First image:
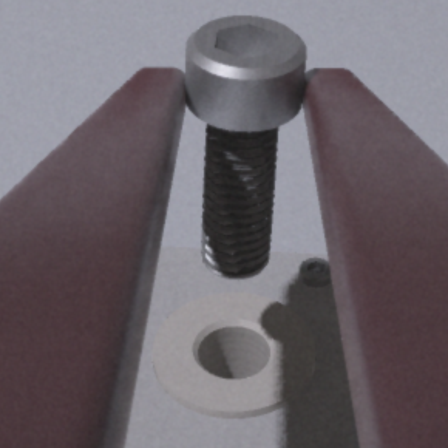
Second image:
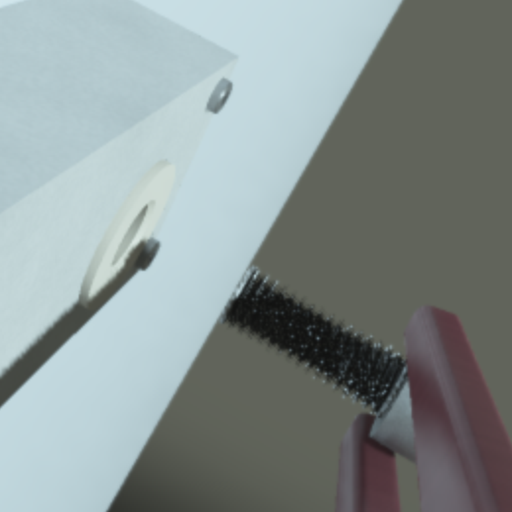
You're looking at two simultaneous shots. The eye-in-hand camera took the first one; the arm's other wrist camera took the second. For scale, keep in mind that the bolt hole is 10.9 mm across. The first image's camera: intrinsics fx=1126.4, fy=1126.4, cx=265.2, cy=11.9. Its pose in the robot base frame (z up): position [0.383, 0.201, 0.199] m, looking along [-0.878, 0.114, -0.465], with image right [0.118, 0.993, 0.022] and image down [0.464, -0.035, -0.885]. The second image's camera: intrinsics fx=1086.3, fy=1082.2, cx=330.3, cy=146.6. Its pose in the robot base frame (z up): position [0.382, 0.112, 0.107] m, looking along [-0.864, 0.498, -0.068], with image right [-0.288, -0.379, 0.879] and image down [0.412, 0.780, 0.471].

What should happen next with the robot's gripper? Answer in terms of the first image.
It's lined up and straight, so slide it straight in.

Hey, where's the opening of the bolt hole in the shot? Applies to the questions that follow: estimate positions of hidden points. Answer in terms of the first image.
(234, 348)

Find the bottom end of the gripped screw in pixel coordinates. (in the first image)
(235, 258)

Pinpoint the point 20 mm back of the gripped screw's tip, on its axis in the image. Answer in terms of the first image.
(241, 142)

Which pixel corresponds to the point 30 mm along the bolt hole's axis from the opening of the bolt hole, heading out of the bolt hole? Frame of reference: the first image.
(236, 185)

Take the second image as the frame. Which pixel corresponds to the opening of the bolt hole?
(133, 237)

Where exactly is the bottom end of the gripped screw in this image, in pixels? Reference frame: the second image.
(235, 293)

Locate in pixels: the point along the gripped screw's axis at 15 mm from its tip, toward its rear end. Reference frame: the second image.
(324, 346)

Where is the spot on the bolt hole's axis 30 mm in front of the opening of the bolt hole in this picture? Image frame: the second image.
(312, 335)

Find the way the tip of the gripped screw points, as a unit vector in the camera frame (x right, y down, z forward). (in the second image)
[-0.86, -0.50, 0.07]

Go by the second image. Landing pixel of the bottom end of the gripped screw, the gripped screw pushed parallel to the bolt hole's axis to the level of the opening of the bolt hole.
(132, 237)

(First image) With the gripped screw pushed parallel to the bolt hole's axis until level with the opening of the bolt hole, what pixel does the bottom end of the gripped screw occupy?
(234, 348)

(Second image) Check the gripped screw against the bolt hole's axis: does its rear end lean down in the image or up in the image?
Down

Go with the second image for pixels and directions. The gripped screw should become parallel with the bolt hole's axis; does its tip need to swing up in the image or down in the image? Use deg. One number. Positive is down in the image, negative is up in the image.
2

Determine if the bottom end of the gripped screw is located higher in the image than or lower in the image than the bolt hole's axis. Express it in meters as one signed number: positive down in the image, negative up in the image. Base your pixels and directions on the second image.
0.0000
